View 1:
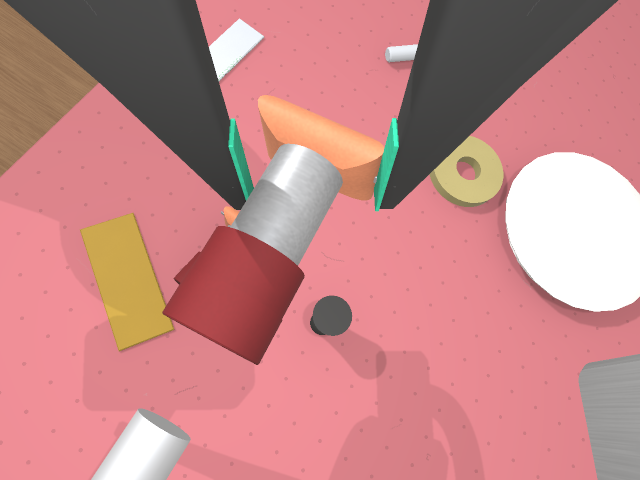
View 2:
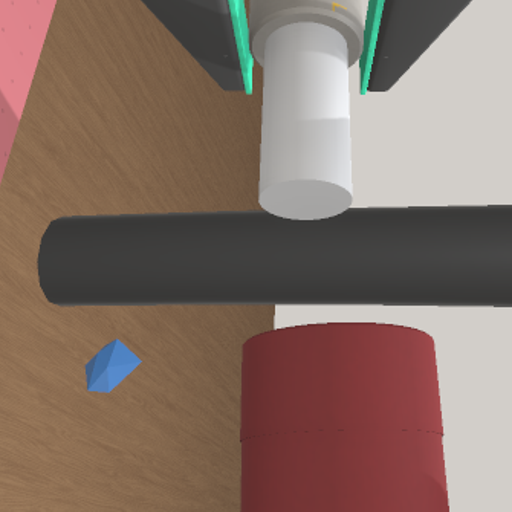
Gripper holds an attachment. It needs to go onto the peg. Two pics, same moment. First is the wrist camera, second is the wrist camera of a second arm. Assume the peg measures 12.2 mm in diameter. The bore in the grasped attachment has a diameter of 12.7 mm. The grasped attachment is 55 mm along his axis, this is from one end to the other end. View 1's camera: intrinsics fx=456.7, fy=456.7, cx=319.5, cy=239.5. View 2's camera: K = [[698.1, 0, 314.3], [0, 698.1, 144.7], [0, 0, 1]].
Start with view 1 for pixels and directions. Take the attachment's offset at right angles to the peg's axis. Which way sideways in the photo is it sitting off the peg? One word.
left
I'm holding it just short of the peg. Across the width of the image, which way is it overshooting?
To the left.
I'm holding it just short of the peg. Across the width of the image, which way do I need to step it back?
To the right.
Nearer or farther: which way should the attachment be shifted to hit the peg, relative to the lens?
Farther
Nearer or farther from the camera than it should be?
nearer
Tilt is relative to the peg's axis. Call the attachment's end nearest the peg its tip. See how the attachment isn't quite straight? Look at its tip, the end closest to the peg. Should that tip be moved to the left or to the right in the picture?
Left
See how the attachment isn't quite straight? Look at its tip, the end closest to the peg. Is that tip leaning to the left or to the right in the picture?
Right
